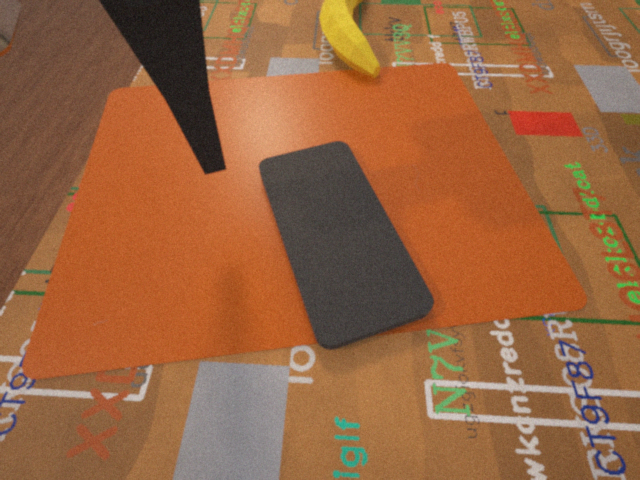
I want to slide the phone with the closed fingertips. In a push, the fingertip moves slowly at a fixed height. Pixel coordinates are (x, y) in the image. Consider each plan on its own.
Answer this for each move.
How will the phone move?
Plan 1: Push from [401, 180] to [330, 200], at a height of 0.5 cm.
It slides, and turns counterclockwise by about 20° (seen from above).
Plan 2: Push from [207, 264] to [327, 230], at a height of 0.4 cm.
It slides along with almost no turn.
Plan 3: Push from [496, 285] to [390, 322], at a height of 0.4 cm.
It slides, and turns clockwise by about 20° (seen from above).
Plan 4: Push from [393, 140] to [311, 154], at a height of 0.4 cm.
It slides, and turns counterclockwise by about 20° (seen from above).
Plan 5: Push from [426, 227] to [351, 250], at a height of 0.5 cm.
It slides, and turns clockwise by about 20° (seen from above).
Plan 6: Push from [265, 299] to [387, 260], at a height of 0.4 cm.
It slides, and turns counterclockwise by about 40° (seen from above).
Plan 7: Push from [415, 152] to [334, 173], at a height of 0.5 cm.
It slides, and turns counterclockwise by about 15° (seen from above).
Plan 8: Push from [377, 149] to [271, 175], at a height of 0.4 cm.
It slides, and turns counterclockwise by about 40° (seen from above).
